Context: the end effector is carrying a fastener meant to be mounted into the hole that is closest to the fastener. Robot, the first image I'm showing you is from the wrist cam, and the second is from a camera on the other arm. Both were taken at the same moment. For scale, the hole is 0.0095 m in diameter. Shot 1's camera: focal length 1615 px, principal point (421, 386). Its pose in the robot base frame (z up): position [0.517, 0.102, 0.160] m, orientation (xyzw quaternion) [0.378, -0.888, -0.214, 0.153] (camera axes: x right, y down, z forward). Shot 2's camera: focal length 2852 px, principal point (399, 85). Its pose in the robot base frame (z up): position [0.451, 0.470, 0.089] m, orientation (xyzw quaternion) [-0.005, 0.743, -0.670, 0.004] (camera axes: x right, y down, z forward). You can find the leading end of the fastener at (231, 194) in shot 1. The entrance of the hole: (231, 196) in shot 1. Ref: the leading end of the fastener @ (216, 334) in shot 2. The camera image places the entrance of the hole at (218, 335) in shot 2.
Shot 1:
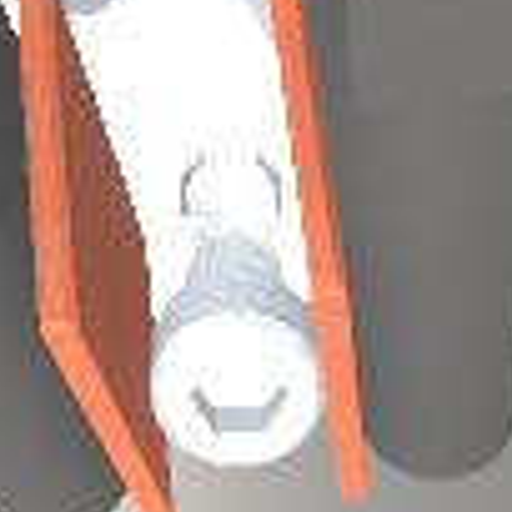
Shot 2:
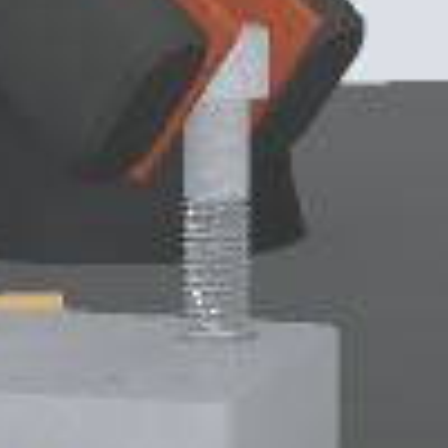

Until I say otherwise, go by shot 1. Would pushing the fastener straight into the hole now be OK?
Yes. It's lined up and straight, so push it straight in.

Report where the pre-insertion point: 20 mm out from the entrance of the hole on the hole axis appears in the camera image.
(233, 297)

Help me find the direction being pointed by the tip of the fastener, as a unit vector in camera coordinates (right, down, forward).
[-0.12, -0.50, 0.86]

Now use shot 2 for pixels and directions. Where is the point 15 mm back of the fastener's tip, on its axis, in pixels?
(216, 206)

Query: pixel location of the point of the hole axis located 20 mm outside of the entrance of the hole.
(217, 165)

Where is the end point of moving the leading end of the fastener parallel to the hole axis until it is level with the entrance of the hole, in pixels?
(216, 335)

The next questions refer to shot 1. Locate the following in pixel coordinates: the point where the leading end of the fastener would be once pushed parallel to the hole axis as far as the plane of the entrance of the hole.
(231, 193)

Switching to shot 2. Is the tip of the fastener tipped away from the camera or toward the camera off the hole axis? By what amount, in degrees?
0°
